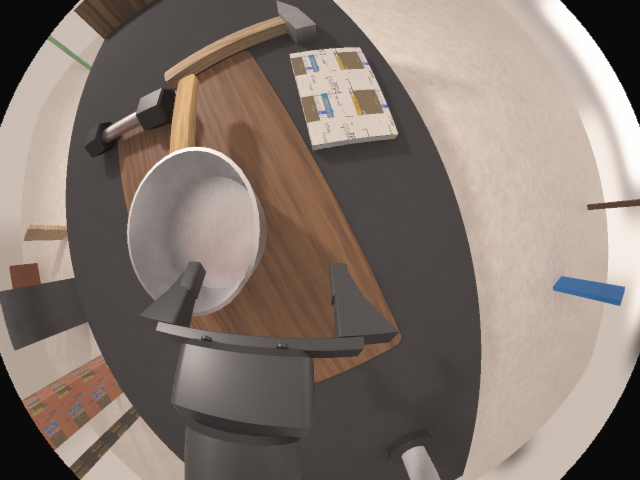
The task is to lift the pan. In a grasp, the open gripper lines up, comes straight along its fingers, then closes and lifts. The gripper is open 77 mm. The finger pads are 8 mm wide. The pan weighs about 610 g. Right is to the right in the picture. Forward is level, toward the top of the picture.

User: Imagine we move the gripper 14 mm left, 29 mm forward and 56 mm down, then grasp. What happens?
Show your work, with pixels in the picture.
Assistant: Open fingertips: (220, 225) and (307, 223)
Their height above the table: 42 mm
Way in: clear.
The fingers overlap it by 30 mm from their tips.
Width at the pads: 5 mm
Once gripped, the pads press on it about 10° from head-on.
Weight: about 610 g
Center of mass: (200, 226)
That's more twist than the pads can resist.
Answer: It swings in the fingers, since they grip too far from its center of mass.
